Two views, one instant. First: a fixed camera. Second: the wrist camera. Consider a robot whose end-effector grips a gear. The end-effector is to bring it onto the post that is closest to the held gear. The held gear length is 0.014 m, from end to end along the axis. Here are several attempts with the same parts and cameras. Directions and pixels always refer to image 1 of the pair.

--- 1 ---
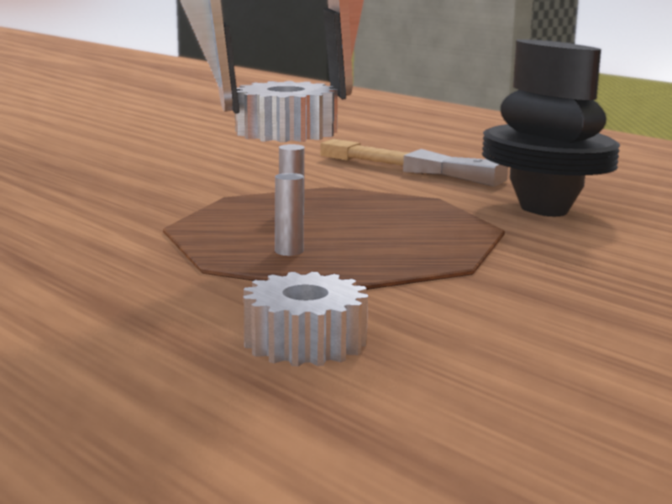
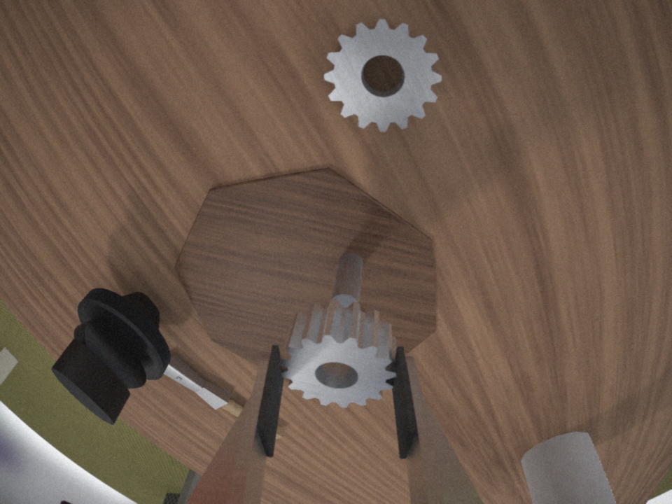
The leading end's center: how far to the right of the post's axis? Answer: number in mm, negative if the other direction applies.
-1
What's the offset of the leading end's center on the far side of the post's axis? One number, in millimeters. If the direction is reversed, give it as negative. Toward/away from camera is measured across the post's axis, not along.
2
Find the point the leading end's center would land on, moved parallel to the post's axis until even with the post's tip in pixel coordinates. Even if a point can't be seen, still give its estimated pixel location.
(286, 175)

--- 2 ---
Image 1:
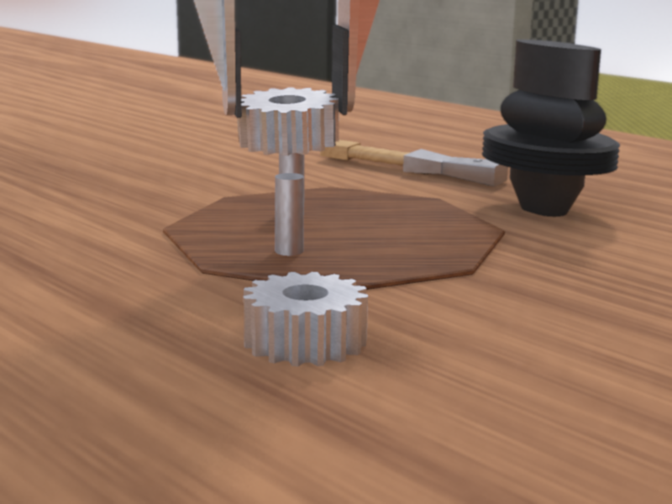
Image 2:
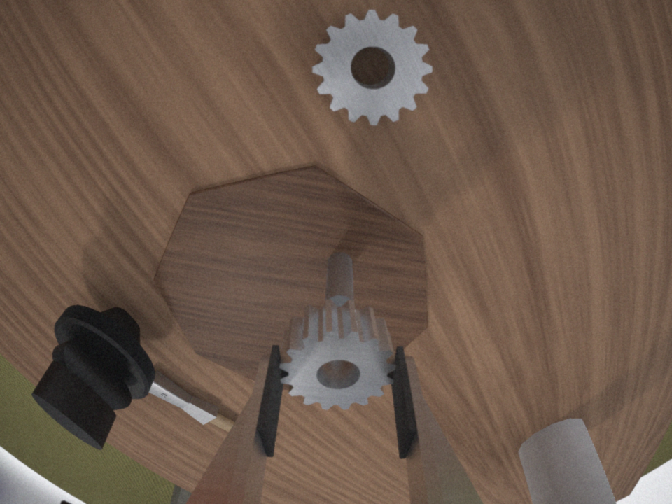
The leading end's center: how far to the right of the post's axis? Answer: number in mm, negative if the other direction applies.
0
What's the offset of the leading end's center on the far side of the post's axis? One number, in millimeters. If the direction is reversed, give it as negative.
6
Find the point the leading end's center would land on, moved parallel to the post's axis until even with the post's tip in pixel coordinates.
(288, 172)
